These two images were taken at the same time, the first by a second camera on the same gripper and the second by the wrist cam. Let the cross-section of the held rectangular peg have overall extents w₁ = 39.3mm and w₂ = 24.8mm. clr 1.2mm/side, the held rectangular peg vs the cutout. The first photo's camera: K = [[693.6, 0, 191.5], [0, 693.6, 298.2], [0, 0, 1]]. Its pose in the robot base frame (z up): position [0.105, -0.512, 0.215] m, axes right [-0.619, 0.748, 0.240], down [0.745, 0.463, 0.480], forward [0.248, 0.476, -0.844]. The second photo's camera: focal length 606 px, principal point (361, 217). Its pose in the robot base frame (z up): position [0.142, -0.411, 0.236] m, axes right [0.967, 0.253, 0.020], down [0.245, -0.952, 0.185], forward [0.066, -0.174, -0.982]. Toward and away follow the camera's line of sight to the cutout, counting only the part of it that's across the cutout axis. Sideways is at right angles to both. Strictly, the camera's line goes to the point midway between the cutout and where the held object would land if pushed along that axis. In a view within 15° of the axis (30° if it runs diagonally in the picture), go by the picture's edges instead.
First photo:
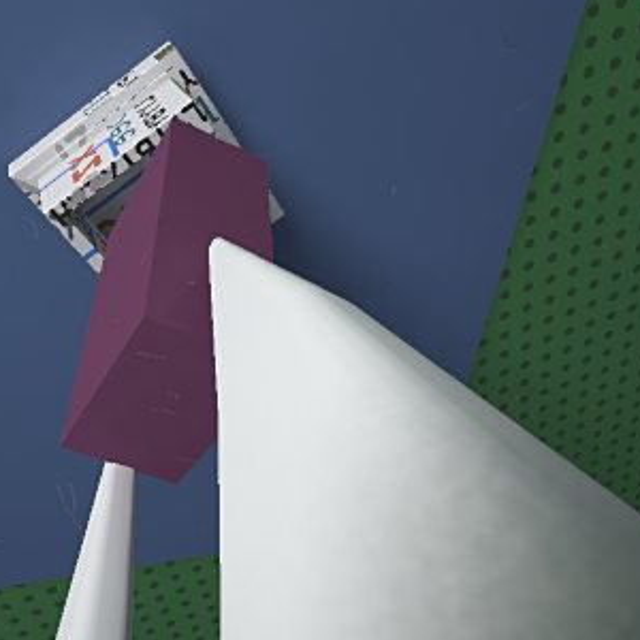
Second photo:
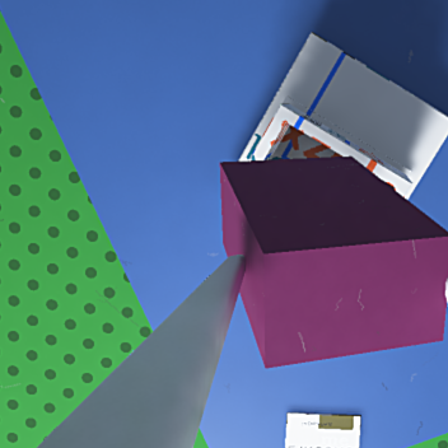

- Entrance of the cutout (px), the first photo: (155, 205)
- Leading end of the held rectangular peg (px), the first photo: (183, 201)
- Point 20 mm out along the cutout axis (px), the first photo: (171, 234)
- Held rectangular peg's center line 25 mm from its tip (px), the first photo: (177, 263)
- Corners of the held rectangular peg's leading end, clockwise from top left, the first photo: (173, 115), (266, 161), (192, 272), (108, 237)
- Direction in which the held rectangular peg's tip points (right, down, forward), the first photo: [0.05, -0.67, 0.74]
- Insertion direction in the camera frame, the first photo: [-0.24, -0.48, 0.84]
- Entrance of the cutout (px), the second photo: (320, 190)
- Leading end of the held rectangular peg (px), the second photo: (288, 199)
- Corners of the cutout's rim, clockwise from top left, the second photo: (285, 121), (395, 187), (353, 256), (244, 193)
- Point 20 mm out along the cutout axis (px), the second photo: (316, 200)
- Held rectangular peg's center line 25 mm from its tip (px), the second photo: (309, 228)
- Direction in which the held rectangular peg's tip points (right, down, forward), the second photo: [-0.33, -0.34, 0.88]
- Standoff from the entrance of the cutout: 18.1 mm
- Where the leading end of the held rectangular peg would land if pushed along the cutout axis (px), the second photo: (293, 190)
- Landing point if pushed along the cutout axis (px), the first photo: (168, 177)
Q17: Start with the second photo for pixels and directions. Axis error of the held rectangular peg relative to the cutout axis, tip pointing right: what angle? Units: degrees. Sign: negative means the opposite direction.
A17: -18
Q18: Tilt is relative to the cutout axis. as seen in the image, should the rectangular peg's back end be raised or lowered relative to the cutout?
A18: it should be raised.
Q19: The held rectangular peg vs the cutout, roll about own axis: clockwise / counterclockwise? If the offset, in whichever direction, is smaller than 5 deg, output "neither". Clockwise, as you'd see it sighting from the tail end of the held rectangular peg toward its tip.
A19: Counterclockwise
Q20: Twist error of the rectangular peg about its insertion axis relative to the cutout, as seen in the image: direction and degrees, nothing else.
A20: counterclockwise 30°
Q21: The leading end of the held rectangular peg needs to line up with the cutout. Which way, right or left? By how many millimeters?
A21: 8.8 mm right
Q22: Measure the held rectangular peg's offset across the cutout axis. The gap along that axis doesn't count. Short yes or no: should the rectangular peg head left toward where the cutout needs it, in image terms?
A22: No
